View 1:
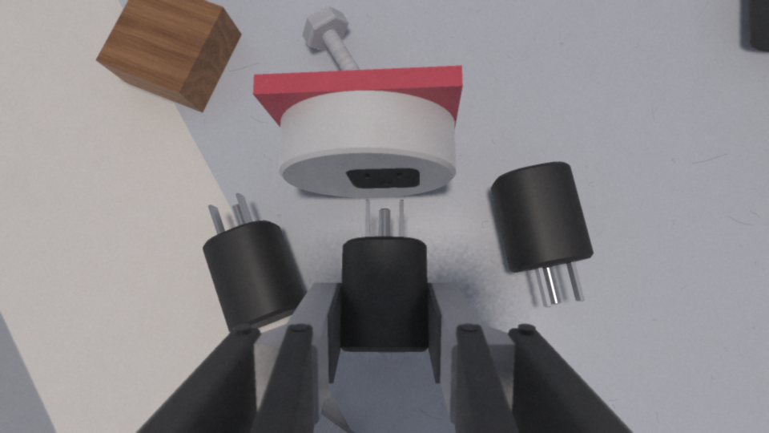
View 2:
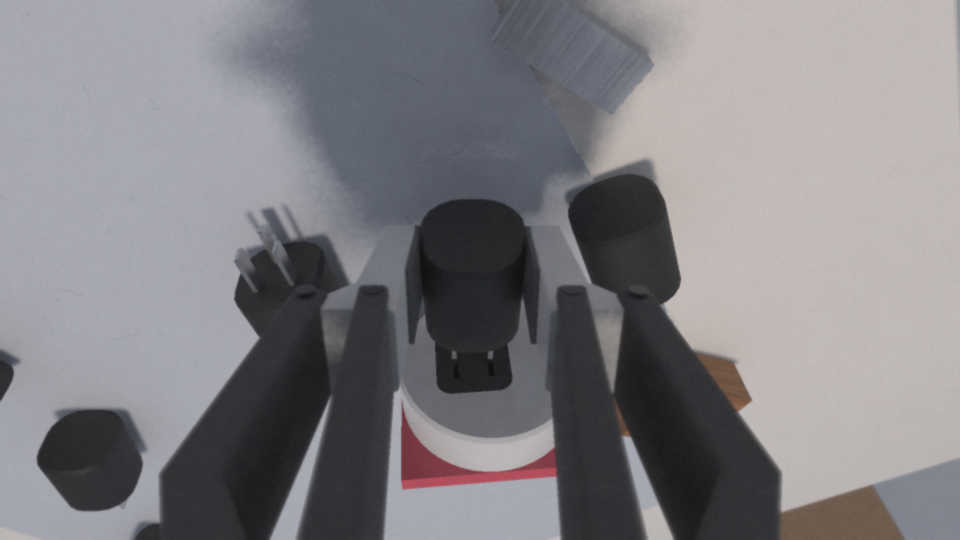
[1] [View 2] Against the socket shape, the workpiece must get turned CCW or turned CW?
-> CCW
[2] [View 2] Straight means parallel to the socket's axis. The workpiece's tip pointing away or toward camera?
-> away
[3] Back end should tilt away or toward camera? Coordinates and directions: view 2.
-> away
